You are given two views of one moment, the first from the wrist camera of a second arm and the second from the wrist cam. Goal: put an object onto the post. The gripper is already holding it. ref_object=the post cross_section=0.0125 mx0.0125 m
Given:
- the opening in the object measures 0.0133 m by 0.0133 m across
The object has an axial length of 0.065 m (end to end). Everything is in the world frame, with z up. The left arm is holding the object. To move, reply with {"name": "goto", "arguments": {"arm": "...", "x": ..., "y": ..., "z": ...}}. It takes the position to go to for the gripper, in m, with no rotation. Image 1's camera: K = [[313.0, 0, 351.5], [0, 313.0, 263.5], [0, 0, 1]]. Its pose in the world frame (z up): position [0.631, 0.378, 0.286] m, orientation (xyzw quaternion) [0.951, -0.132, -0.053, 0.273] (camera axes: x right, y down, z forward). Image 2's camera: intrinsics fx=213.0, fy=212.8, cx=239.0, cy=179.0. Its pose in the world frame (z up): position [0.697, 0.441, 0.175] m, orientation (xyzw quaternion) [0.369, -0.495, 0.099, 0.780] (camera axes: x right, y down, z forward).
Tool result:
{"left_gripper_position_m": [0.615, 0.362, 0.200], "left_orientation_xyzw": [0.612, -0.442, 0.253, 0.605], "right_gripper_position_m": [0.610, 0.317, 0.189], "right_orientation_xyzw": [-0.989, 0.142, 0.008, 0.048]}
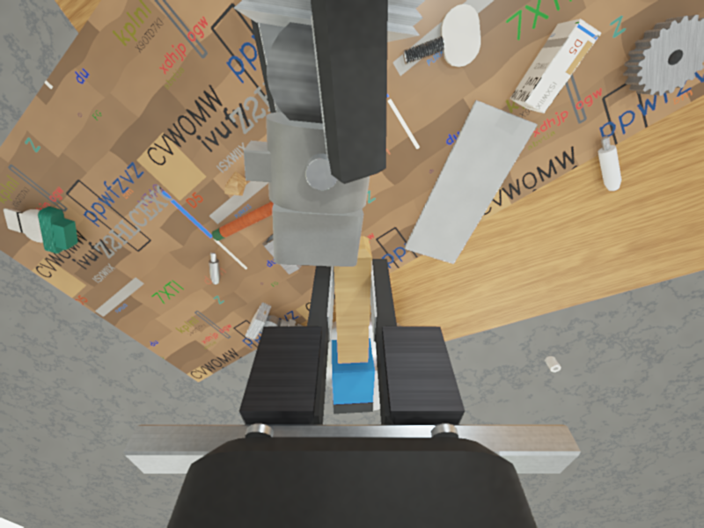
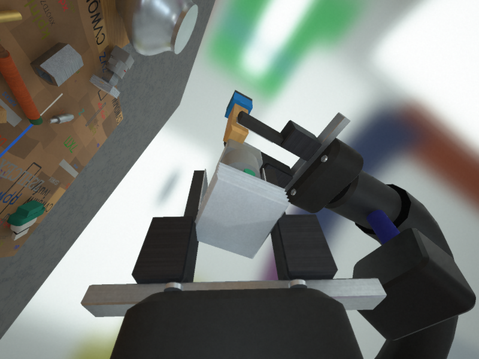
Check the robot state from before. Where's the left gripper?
[0.615, 0.362, 0.200]
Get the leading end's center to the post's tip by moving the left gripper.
{"name": "goto", "arguments": {"arm": "left", "x": 0.624, "y": 0.355, "z": 0.191}}
